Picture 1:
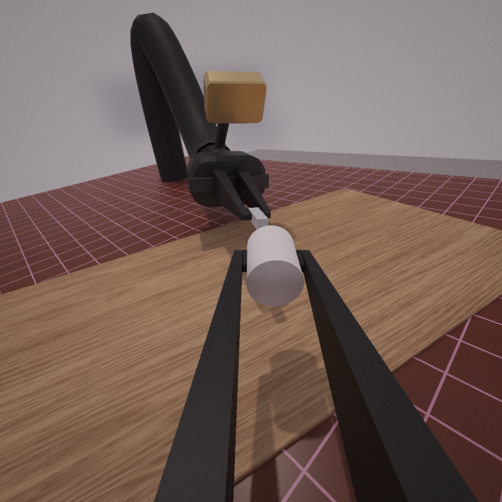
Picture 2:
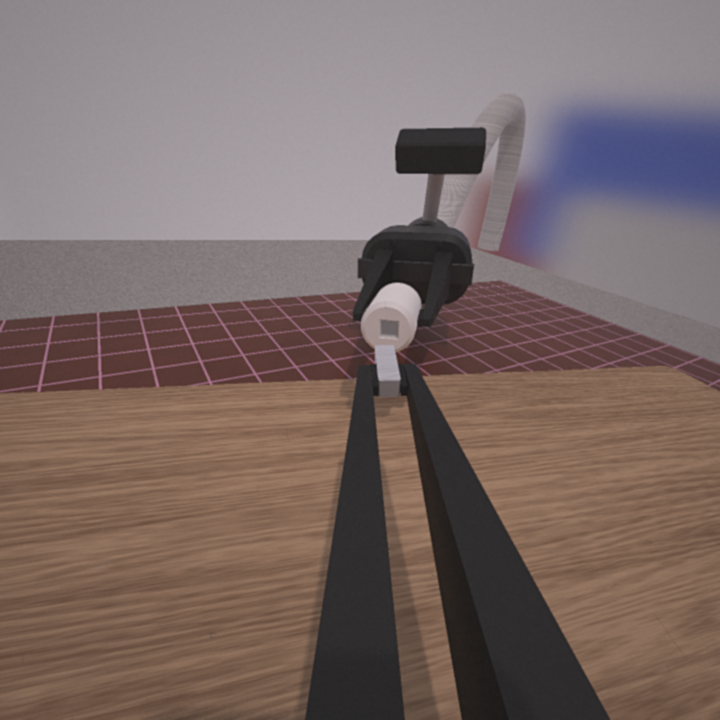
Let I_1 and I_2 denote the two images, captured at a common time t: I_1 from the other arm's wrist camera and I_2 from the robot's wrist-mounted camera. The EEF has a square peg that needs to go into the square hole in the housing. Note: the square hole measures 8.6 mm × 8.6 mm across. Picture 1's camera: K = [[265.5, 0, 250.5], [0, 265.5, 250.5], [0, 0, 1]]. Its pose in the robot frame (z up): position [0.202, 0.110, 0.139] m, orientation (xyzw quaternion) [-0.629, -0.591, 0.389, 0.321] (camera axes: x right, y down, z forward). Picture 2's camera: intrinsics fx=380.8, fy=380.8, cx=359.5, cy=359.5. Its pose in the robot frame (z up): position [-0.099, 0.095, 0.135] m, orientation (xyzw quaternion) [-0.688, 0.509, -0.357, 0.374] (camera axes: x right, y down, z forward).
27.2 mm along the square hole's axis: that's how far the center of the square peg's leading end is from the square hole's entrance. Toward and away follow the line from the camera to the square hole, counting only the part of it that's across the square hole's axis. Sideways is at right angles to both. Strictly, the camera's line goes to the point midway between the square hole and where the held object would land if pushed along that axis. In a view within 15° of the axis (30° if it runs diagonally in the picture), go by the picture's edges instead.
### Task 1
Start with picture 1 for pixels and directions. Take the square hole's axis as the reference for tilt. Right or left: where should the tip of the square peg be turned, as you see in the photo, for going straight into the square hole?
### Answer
left

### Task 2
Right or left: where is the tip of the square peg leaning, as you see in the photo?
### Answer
right

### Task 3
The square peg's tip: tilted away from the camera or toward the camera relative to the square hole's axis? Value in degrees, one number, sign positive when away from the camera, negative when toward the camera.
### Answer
-3

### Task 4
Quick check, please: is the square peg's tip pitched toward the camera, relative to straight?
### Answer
Yes

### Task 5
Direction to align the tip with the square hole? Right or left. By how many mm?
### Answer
Right, 2.3 mm

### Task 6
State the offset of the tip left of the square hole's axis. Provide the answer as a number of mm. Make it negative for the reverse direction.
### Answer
2.3
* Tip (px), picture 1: [262, 224]
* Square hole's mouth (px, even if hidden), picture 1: [268, 244]
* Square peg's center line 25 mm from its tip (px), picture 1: [253, 212]
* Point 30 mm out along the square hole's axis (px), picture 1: [265, 222]
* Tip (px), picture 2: [384, 352]
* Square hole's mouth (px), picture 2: [389, 329]
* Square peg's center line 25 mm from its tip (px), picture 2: [389, 387]
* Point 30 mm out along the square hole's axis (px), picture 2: [377, 355]
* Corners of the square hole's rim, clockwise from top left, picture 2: [380, 320], [398, 321], [397, 338], [379, 337]
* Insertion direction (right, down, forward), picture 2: [0.22, -0.42, 0.88]
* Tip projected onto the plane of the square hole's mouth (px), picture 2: [393, 329]
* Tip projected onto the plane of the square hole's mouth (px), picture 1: [264, 244]

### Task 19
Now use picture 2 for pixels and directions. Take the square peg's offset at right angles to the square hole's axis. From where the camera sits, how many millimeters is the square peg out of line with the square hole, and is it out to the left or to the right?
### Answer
2.1 mm, to the right

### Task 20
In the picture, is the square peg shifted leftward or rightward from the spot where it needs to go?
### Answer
It's shifted rightward.
